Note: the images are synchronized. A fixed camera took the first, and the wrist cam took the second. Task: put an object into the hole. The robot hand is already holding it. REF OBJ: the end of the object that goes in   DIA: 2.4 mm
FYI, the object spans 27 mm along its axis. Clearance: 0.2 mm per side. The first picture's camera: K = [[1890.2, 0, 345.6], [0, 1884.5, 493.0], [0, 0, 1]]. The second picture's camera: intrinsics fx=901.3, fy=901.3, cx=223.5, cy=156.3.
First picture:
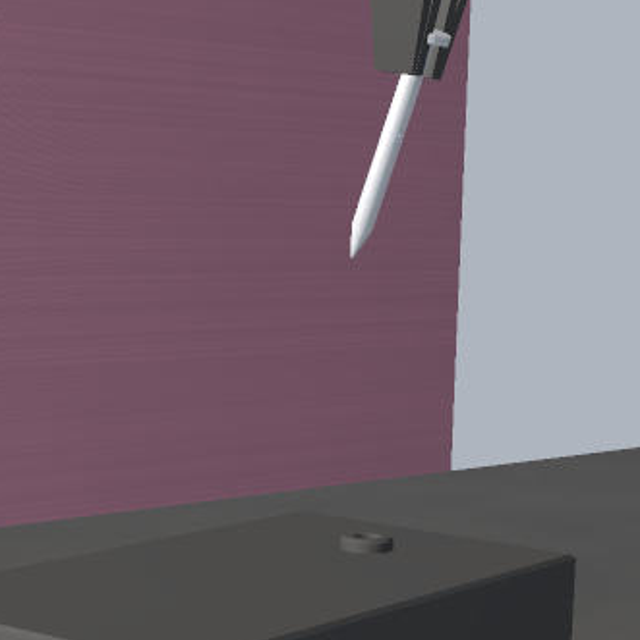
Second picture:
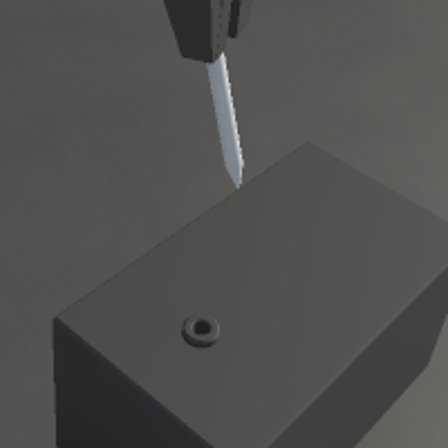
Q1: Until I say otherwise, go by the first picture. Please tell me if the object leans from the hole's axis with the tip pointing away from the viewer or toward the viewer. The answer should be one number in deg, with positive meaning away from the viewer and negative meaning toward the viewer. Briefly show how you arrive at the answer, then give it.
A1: If it were straight, the object would be seen about 88° from end-on
It's seen about 75° from end-on
Its upper end leans 88 - 75 = 13° toward the viewer, so its tip points away from the viewer
=> 13

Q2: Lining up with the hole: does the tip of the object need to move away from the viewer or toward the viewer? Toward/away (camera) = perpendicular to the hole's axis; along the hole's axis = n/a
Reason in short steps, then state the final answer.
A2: The first picture: tip at (352, 257), hole at (367, 535)
The second picture: tip at (238, 188), hole at (201, 327)
Let g be the gap along the axis, d the offset away from the first picture's camera, and s the offset to the right in the first picture
s ≈ -2.8 mm
In the first picture it looks 31.7 mm out along the axis: 0.98 g + 0.19 d = 31.7
In the second picture it looks 19.3 mm out along the axis: 0.65 g - 0.76 d + 0.02 s = 19.3
Solving: g = 32.0 mm, d = 1.9 mm
=> Toward

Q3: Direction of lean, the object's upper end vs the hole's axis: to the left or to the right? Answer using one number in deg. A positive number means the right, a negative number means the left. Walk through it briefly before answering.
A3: Tip at (352, 257)
20 mm back along its center line: (408, 89)
If it were straight, that would be at (358, 77)
The difference has a component of 50.1 px to the right
At about 9.03 px/mm, that's 50.1 / 9.03 = 5.5 mm
Its upper end leans asin(5.5 / 20) = 16° that way, so its tip points to the left
=> 16
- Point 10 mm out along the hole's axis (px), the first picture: (370, 450)
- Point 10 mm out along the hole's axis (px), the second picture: (206, 284)
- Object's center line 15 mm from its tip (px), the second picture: (220, 87)
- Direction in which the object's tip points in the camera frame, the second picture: [0.16, 0.90, 0.41]
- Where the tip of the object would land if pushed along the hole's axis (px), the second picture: (217, 338)
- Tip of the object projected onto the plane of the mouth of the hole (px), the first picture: (343, 532)

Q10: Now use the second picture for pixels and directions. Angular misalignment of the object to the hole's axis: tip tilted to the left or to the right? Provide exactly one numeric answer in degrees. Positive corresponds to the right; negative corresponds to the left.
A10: 16

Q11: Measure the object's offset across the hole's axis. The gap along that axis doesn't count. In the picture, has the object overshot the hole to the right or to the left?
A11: It has overshot to the right.

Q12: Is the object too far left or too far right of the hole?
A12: right
